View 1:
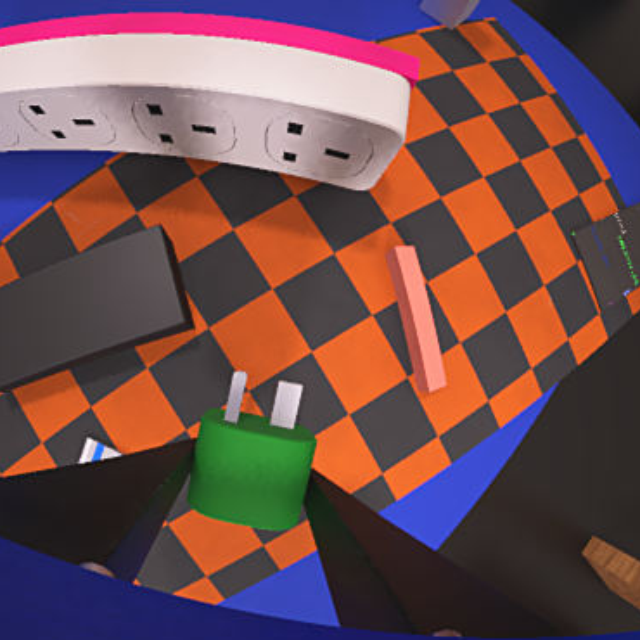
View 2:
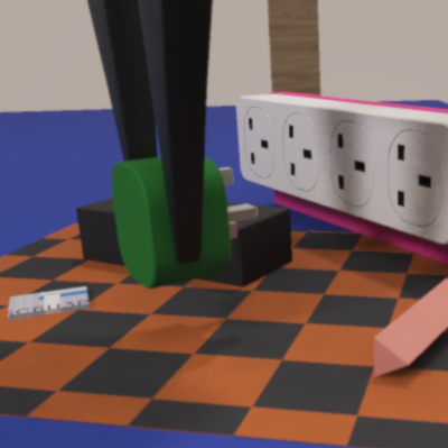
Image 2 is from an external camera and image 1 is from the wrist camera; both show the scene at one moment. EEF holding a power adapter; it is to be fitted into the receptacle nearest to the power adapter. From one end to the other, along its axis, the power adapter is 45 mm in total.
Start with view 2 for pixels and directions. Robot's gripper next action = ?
It's lined up and straight, so push it straight in.
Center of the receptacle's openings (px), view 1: [317, 149]
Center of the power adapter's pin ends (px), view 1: [269, 377]
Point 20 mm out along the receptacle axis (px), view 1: [307, 194]
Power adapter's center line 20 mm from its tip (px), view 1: [257, 434]
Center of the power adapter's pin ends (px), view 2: [244, 206]
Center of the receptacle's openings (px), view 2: [413, 178]
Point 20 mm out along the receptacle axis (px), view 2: [379, 184]
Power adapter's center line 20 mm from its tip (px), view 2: [196, 214]
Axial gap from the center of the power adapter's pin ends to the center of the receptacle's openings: 0.0874 m
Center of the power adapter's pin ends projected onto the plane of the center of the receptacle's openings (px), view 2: [414, 178]
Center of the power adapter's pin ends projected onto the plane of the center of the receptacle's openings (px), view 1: [317, 149]
